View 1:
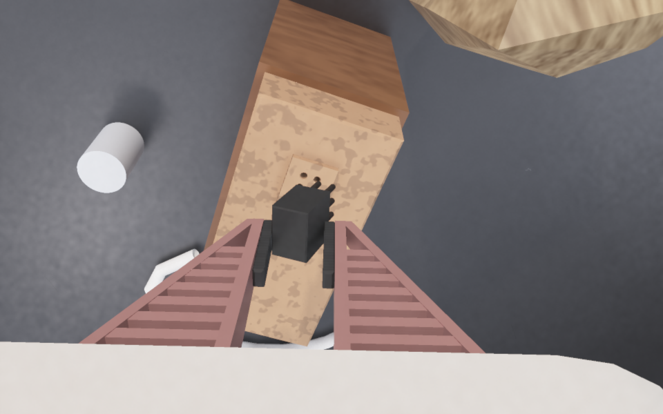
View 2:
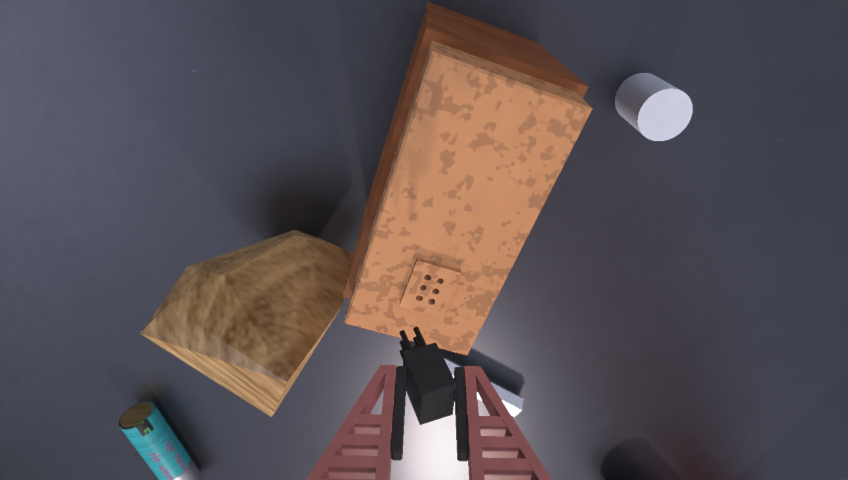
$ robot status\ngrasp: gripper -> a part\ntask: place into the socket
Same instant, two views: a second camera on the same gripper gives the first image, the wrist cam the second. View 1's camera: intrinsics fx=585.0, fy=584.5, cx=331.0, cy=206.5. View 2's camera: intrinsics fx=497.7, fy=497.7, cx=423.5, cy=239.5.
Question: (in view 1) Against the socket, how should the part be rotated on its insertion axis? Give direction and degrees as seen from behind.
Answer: Clockwise 18°

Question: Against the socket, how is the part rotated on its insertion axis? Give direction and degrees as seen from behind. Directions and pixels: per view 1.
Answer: Anticlockwise 18°

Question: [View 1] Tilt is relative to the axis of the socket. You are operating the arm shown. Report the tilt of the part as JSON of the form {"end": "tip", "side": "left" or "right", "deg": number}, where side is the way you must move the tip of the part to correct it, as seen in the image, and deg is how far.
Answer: {"end": "tip", "side": "left", "deg": 22}

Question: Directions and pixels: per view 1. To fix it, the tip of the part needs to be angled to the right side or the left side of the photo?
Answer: It needs to be angled to the left side.

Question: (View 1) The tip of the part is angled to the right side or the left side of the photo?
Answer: It is angled to the right side.

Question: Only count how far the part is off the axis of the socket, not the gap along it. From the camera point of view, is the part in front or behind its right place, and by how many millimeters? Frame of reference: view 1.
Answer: In front, 5.8 mm

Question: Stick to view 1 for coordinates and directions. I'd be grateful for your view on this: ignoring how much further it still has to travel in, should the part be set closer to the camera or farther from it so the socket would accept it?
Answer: farther

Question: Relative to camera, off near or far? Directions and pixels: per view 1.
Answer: Near

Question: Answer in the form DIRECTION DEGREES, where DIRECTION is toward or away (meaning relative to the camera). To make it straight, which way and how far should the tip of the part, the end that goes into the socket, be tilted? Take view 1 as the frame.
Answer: toward 7

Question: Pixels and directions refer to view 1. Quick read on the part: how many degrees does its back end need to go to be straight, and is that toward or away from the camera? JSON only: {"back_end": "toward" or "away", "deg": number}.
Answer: {"back_end": "away", "deg": 7}

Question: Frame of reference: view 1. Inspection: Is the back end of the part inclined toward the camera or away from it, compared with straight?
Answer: The back end is inclined 7° toward the camera.

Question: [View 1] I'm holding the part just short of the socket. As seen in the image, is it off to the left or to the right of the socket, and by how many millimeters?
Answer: To the right, 4.7 mm

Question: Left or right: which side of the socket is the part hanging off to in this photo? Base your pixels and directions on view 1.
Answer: right
